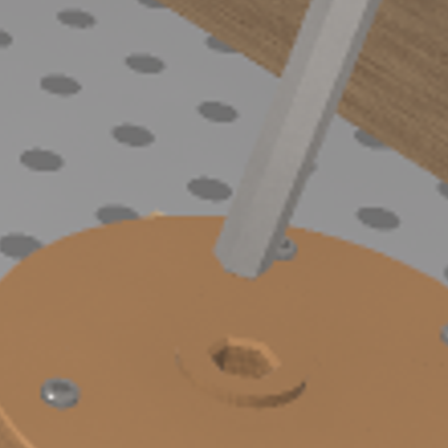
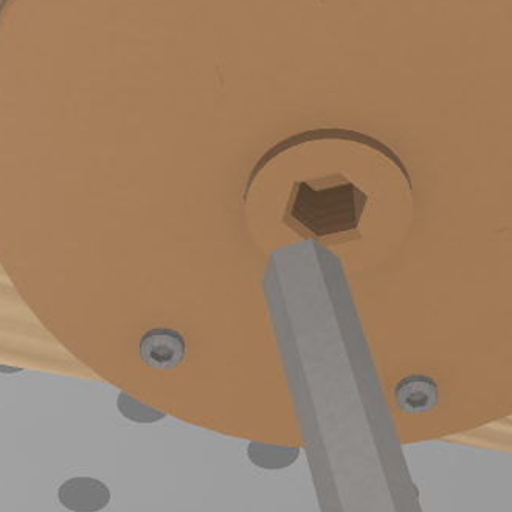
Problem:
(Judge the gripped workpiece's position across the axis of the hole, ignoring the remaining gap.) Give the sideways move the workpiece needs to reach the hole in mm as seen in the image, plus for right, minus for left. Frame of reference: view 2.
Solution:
+2.9 mm

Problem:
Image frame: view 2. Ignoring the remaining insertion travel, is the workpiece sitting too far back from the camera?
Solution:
No.

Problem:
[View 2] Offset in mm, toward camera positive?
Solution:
2.0 mm

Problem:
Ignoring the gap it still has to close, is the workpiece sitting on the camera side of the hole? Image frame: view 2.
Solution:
Yes

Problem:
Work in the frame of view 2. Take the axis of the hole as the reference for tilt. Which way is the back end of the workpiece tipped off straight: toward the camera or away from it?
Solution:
The back end is tipped away from the camera.

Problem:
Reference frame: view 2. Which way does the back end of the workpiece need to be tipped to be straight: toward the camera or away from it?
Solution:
The back end needs to be tipped toward the camera.

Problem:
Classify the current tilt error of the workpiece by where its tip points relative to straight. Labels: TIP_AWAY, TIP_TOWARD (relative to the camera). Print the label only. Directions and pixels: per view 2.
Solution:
TIP_TOWARD

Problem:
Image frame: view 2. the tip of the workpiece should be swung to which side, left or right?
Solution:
right
